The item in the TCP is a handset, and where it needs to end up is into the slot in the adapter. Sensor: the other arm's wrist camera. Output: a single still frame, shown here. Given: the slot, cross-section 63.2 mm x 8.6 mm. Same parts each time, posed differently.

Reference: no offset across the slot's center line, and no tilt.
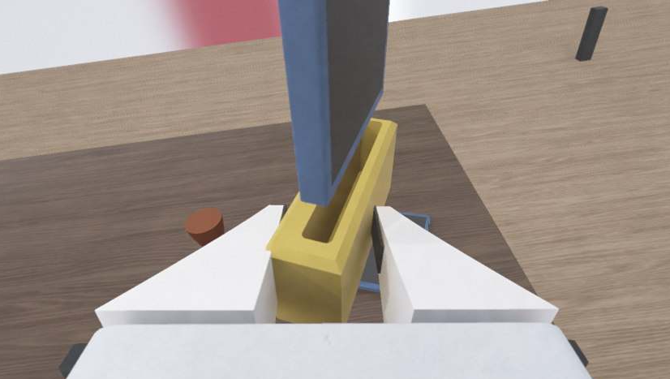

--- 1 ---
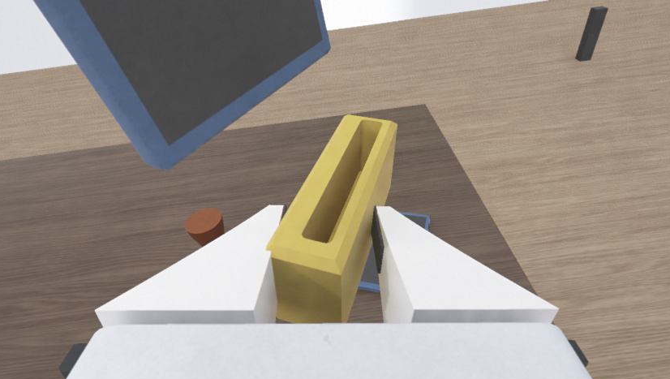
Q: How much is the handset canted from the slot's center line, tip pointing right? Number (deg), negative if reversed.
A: 11
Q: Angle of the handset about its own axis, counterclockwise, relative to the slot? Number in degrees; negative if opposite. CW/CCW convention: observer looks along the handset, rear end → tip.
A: -16
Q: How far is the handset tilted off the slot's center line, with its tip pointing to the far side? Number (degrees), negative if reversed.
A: -2
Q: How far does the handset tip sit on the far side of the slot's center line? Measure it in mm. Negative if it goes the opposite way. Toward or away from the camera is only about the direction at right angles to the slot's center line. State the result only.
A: -3.4
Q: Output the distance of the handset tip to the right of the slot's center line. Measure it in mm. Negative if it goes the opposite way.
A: -25.0
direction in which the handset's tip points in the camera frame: [0.19, 0.74, 0.65]

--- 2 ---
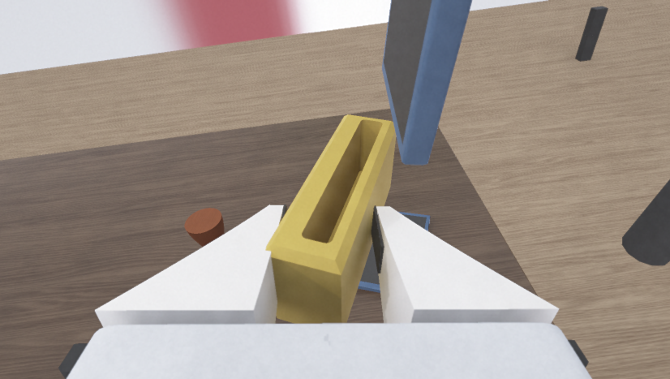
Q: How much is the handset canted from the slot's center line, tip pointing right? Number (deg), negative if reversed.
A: -3
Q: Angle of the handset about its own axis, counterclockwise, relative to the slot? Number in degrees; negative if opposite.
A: 18
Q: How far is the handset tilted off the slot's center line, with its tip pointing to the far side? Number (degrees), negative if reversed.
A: 1
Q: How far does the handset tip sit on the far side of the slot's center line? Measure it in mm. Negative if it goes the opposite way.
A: 18.8
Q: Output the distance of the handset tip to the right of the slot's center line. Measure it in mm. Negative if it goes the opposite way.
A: 15.3
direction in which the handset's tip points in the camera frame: [-0.05, 0.73, 0.68]

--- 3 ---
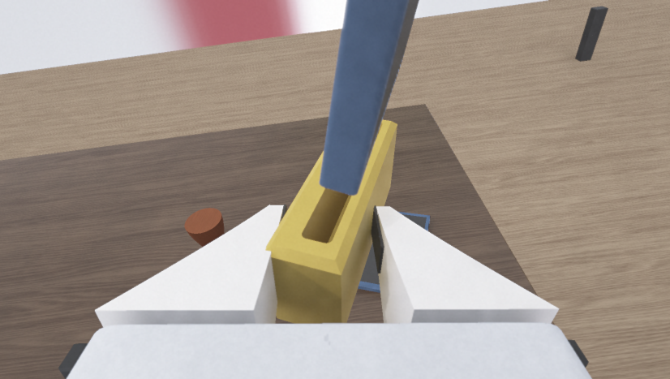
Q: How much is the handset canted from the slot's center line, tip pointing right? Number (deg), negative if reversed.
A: -9
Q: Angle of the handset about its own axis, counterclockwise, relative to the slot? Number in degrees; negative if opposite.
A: 3
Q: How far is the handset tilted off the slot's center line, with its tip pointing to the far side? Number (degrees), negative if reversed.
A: 3
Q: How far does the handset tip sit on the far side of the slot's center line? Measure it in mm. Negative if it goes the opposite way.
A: -12.9
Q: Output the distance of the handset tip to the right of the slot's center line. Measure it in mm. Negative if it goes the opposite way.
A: 5.1
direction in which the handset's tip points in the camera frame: [-0.15, 0.69, 0.70]

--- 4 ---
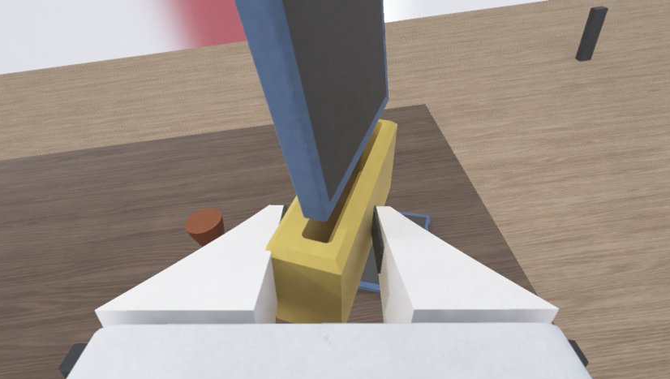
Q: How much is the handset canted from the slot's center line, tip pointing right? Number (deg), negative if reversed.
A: 8
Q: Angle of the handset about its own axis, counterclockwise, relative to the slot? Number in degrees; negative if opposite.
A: -4
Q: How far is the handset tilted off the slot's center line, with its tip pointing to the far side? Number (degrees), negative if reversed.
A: 3
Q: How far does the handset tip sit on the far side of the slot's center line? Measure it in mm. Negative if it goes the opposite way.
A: 3.4
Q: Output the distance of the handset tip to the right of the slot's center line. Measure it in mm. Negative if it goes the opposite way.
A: 1.2
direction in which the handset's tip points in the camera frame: [0.14, 0.71, 0.69]

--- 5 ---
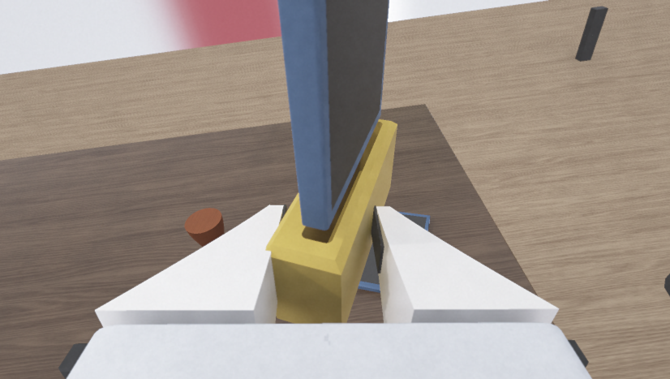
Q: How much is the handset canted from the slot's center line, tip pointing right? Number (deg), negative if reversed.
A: 0
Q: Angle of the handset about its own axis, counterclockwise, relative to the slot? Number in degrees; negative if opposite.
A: 0
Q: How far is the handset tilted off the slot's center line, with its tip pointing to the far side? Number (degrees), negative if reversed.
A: 0
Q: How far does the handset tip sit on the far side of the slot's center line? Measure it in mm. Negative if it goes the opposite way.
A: 0.2
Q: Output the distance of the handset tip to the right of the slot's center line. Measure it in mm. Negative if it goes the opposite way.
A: -0.3
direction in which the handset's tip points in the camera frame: [0.00, 0.75, 0.67]

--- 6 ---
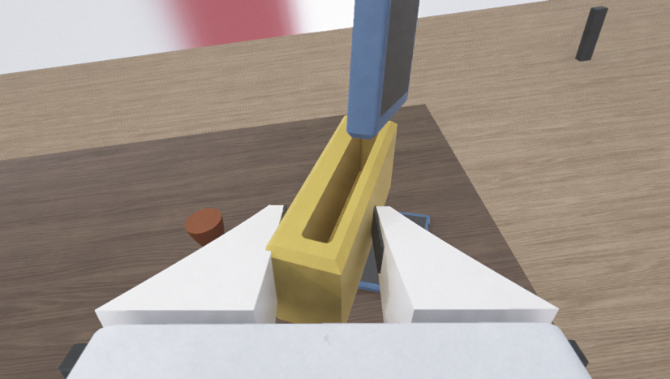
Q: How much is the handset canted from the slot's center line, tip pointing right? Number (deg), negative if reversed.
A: -2
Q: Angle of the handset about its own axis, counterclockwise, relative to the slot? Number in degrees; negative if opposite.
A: 0
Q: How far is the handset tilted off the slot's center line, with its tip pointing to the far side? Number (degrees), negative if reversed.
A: -19
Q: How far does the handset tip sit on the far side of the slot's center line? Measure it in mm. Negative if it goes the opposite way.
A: 8.3
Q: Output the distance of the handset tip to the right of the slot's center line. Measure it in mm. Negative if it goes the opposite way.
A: 10.0
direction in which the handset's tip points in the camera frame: [-0.05, 0.91, 0.40]

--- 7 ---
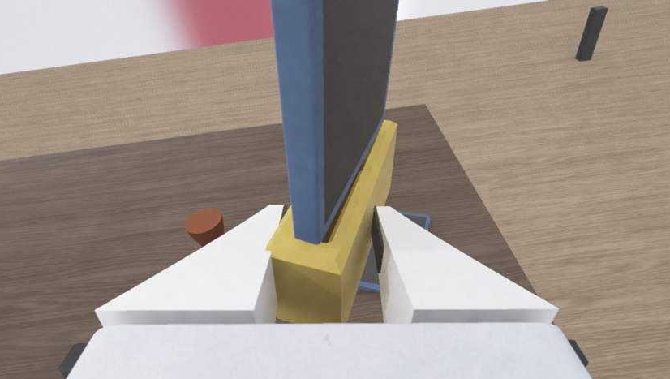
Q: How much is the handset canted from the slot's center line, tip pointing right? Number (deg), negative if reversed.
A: -2
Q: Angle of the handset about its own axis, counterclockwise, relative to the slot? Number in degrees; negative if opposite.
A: -3
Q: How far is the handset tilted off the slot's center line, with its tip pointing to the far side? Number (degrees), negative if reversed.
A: 2
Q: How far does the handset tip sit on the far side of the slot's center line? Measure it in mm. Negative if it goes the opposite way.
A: -3.1
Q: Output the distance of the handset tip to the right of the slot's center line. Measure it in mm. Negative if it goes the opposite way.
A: -0.9
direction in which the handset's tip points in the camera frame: [-0.03, 0.71, 0.70]
